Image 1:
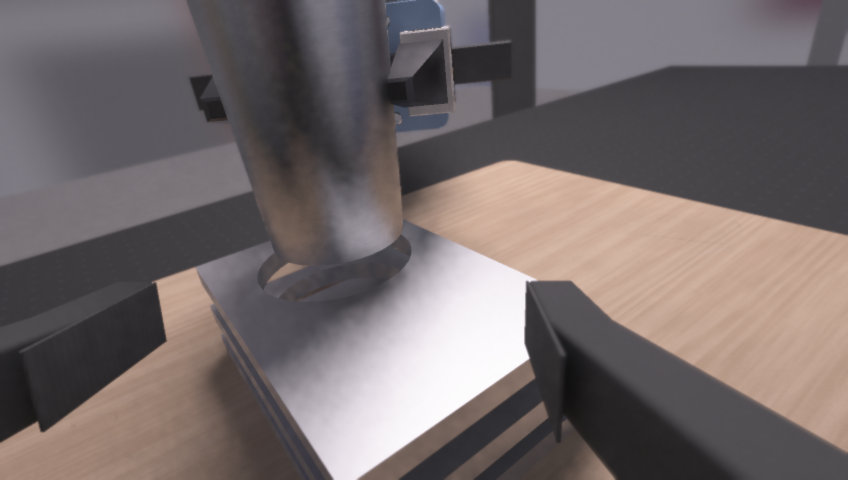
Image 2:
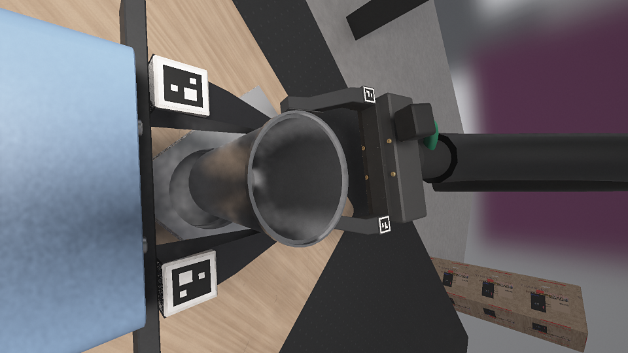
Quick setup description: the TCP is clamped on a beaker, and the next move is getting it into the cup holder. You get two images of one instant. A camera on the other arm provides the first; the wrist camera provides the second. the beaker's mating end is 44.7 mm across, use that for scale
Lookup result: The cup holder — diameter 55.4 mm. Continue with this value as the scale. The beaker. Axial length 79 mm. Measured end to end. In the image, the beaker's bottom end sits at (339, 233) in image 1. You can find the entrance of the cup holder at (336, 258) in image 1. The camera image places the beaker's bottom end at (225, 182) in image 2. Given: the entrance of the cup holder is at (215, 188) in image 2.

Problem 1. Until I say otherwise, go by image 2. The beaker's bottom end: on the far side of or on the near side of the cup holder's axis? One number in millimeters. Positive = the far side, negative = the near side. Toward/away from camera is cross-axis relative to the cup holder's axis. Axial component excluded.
+2.2

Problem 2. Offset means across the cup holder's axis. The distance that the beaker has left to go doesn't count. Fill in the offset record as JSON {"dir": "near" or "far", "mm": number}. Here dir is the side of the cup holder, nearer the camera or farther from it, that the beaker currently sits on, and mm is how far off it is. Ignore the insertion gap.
{"dir": "far", "mm": 2.2}

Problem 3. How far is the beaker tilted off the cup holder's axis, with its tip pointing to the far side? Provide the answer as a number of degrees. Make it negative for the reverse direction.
0

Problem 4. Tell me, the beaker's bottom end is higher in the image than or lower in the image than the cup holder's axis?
higher

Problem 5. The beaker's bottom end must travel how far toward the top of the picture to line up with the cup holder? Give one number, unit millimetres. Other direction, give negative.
-4.0

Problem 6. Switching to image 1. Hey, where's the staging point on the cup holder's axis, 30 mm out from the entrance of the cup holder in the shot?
(318, 179)

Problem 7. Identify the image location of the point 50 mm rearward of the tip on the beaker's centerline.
(308, 82)

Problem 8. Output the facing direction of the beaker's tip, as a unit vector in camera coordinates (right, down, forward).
[0.11, 0.89, 0.44]

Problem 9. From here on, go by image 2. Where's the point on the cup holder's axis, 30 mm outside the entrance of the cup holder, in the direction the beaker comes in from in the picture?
(236, 188)

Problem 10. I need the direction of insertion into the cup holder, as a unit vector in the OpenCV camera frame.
[-0.71, 0.04, 0.70]

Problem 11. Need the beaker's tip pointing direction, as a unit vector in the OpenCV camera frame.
[-0.71, 0.04, 0.70]

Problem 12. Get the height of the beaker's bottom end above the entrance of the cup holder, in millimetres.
10.8 mm

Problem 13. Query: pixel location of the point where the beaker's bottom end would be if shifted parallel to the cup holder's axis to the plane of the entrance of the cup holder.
(218, 182)

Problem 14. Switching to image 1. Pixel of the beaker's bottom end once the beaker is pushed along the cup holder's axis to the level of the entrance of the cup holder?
(345, 260)

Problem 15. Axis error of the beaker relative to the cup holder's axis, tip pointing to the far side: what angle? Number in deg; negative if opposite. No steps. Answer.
0
